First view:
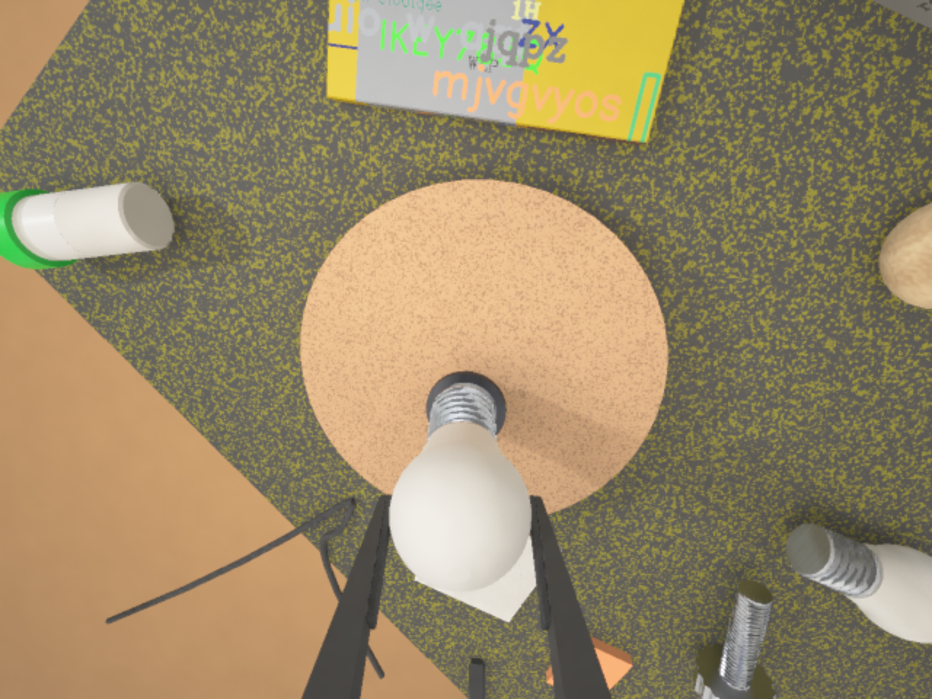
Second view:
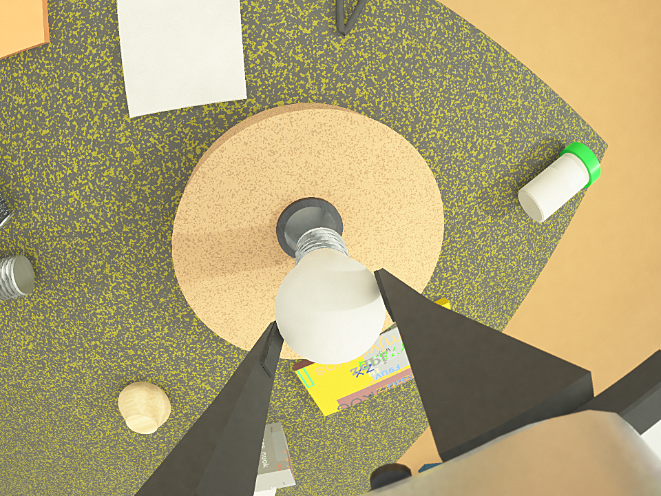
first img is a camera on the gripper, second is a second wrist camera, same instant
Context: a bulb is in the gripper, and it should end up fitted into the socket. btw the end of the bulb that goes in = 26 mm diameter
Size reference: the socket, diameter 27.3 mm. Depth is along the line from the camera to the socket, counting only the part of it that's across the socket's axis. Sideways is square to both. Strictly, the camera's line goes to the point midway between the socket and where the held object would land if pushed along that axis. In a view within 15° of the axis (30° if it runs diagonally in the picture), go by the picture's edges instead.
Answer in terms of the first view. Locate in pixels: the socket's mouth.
(465, 411)
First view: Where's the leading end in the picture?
(462, 410)
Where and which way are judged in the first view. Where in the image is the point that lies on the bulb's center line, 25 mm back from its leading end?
(461, 450)
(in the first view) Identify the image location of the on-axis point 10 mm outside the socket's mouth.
(463, 422)
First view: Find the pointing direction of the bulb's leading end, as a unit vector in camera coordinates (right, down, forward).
[0.00, -0.44, 0.90]
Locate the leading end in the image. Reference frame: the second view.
(320, 249)
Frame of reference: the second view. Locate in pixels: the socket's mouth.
(310, 231)
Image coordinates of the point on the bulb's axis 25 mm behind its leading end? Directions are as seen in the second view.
(324, 273)
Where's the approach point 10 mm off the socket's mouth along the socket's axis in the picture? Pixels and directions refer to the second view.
(314, 239)
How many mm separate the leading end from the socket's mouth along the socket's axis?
11 mm
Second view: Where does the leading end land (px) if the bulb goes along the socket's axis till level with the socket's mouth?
(315, 239)
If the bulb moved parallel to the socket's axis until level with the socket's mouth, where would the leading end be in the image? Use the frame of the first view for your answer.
(465, 398)
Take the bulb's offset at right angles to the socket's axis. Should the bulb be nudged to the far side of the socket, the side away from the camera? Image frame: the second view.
No
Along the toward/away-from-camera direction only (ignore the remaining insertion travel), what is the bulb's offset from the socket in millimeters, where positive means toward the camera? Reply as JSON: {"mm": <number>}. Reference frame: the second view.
{"mm": -6}
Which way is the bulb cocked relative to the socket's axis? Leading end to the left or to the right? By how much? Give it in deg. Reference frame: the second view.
Right, 7 degrees
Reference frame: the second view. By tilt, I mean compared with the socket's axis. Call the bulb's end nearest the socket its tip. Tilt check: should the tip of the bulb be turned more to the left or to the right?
left
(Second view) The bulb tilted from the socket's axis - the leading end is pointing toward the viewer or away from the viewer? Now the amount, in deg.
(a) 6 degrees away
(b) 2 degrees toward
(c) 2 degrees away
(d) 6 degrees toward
a
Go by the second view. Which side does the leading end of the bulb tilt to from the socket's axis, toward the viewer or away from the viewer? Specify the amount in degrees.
Away, 6 degrees
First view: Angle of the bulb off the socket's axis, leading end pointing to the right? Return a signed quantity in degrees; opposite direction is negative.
-7
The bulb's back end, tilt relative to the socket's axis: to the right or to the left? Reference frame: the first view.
Right
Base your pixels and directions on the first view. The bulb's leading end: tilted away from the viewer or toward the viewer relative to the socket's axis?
Toward
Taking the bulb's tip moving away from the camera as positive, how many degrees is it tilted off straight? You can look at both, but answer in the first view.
-5°
